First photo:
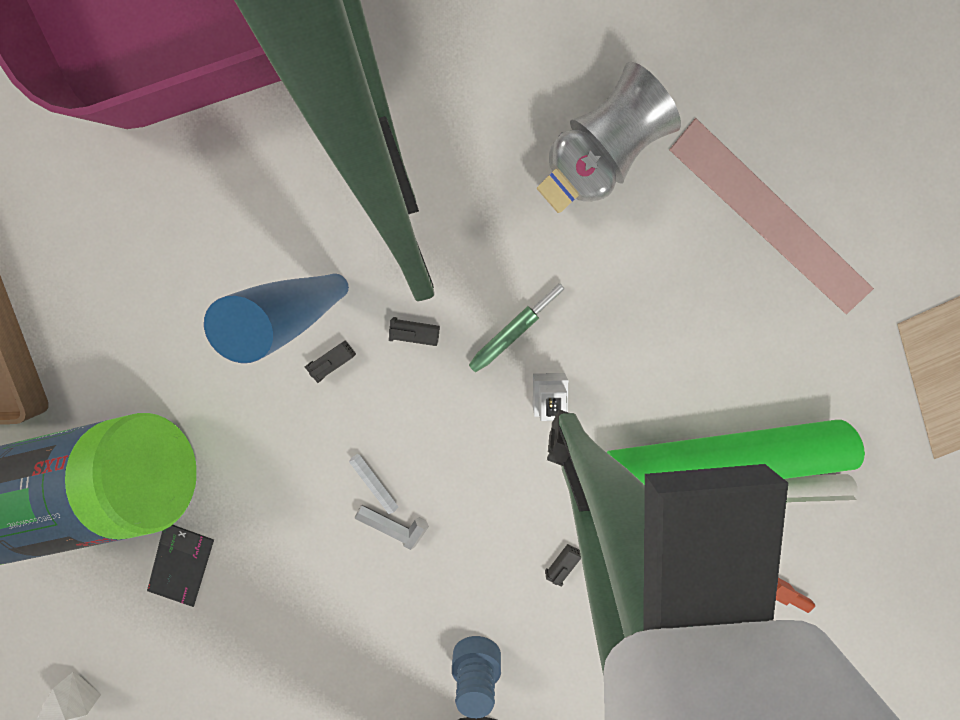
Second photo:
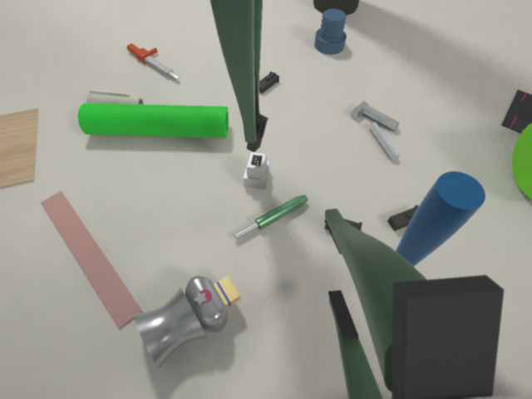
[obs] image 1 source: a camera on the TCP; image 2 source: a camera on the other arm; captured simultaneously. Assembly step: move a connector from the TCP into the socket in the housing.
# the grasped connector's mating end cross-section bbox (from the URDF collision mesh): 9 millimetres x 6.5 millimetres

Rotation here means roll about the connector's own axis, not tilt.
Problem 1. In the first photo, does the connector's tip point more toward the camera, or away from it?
Away
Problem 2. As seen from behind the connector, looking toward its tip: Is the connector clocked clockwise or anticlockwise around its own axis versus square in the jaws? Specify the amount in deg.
26° clockwise
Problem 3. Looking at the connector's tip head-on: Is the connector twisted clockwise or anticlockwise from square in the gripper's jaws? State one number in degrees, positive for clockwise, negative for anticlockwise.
-26
